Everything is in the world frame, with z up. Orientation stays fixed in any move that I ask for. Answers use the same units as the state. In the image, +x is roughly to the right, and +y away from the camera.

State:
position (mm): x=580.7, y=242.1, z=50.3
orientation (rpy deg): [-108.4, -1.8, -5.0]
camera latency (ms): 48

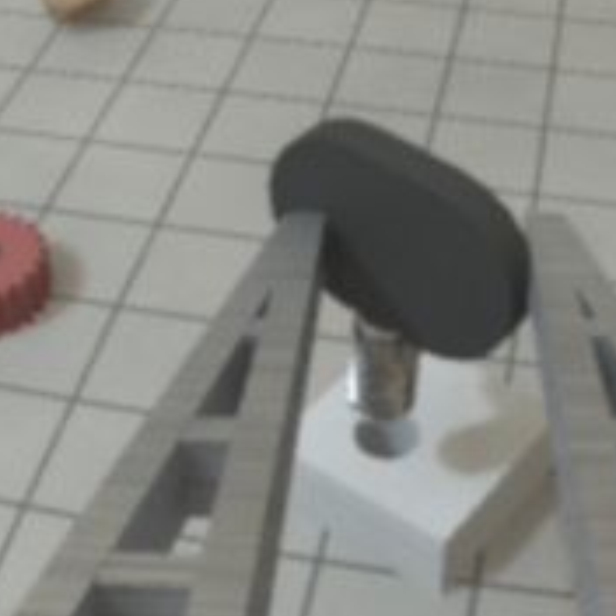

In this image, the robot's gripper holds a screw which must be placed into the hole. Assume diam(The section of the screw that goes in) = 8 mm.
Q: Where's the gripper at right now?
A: x=580.7, y=242.1, z=50.3

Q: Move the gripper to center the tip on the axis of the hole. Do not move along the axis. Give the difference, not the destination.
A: x=1.4, y=8.3, z=0.0

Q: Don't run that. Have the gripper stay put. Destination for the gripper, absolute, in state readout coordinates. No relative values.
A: x=580.7, y=242.1, z=50.3

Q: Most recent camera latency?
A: 48 ms
